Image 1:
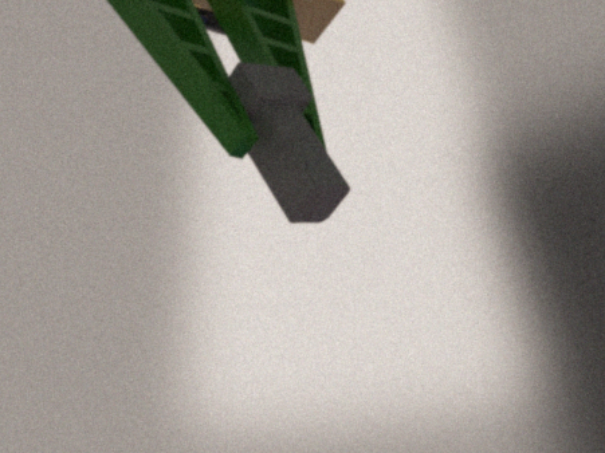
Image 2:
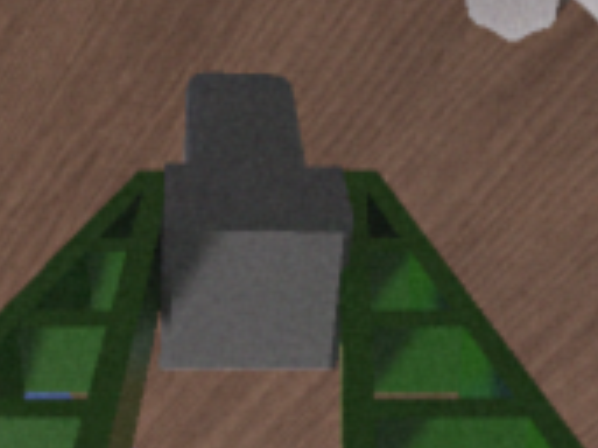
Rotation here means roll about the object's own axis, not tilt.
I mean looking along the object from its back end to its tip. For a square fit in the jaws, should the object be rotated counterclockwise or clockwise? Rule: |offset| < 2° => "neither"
counterclockwise

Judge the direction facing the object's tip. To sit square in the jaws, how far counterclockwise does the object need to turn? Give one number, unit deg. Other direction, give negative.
-5

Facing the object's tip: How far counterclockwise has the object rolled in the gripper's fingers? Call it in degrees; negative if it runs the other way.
5

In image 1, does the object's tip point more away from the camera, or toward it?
toward
